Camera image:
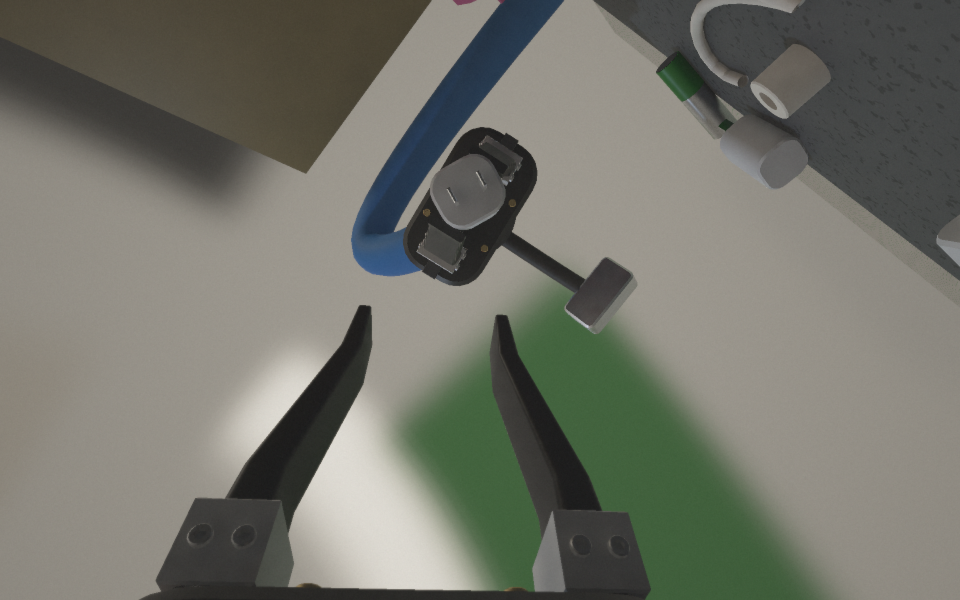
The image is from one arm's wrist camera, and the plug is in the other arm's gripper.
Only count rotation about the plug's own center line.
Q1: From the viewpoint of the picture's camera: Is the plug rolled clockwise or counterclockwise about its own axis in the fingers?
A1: clockwise
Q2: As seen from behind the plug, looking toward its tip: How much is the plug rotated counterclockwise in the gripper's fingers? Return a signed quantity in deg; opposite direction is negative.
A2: 29
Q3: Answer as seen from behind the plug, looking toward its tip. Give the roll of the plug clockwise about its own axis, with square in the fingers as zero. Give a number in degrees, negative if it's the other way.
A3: -29
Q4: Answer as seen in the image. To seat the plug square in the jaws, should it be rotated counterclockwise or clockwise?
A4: counterclockwise
